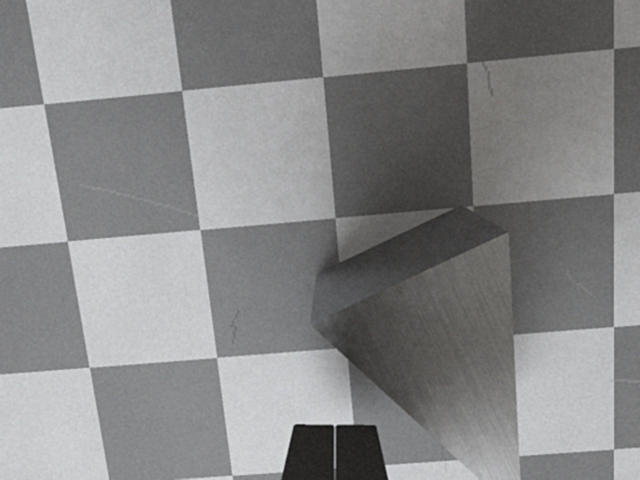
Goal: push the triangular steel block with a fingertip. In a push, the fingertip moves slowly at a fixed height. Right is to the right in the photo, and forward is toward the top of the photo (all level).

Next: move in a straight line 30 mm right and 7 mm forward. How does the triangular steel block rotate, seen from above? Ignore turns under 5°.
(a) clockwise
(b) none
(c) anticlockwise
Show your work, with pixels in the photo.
The push goes from (334, 474) to (496, 442).
In the photo, it goes mostly right.
The center of mass is at (430, 328). Projected to the push's height, it's at (438, 344).
The push's line passes below the center of mass.
Pushing right, below the center of mass, turns it counterclockwise.
Answer: c

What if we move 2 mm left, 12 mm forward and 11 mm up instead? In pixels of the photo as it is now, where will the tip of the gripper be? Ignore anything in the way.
(320, 445)
